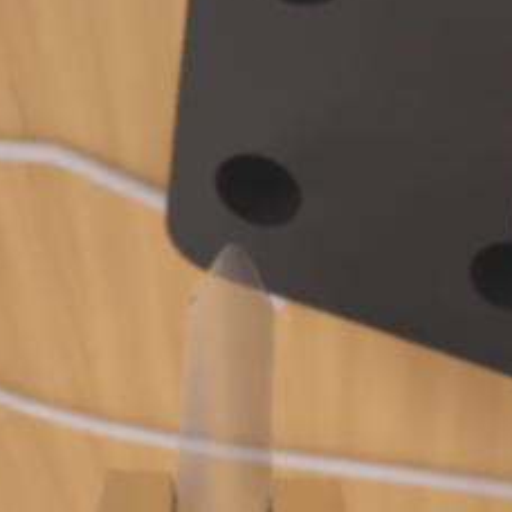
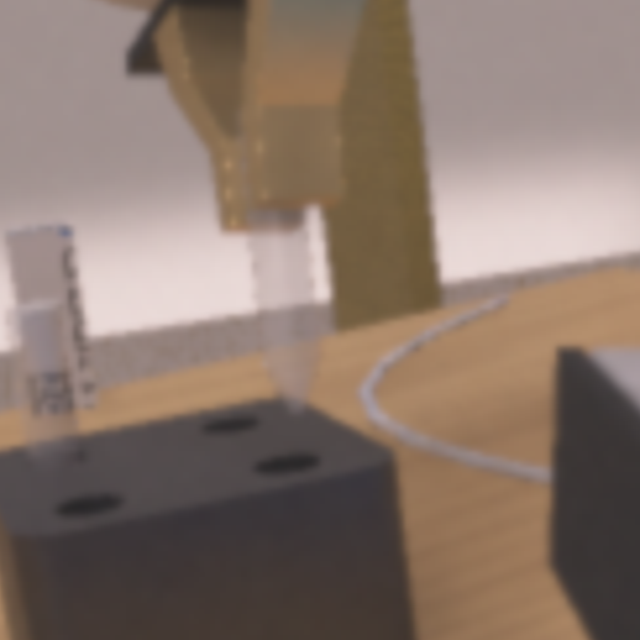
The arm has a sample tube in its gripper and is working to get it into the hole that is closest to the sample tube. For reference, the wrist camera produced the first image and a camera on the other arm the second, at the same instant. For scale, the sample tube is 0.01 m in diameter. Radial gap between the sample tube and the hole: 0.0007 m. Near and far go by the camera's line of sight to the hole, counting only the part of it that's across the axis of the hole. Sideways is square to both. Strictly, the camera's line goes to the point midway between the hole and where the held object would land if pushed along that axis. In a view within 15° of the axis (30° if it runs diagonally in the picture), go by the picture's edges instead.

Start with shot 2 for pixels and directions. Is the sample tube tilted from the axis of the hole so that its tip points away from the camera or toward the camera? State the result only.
Toward
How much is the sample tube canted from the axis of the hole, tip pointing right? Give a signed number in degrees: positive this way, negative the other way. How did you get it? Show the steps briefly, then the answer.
Tip at (297, 413)
30 mm back along its center line: (278, 236)
If it were straight, that would be at (274, 233)
The difference has a component of 4.6 px right
At about 6.09 px/mm, that's 4.6 / 6.09 = 0.8 mm
Its tail end leans asin(0.8 / 30) = 2° that way, so its tip points left
Final answer: -2
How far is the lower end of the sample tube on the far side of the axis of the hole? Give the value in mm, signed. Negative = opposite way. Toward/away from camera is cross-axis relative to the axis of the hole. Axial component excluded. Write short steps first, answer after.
Shot 2: tip at (297, 413), hole at (286, 464)
Shot 1: tip at (234, 249), hole at (257, 190)
Let g be the gap along the axis, d the offset away from shot 2's camera, and s the offset to the right in shot 2
s ≈ 2.9 mm
In shot 2 it looks 8.0 mm out along the axis: 0.96 g + 0.27 d = 8.0
In shot 1 it looks 0.8 mm across the axis (right is positive): 1.0 d - 0.06 s = 0.8
Solving: g = 8.1 mm, d = 1.0 mm
Final answer: 1.0
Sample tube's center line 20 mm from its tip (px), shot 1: (227, 392)
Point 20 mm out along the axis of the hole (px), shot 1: (200, 299)
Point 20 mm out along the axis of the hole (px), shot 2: (271, 346)
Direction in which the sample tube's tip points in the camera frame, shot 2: [0.11, 0.98, -0.19]
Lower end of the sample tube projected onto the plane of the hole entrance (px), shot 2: (303, 460)
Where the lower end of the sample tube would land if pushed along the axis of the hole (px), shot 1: (255, 208)
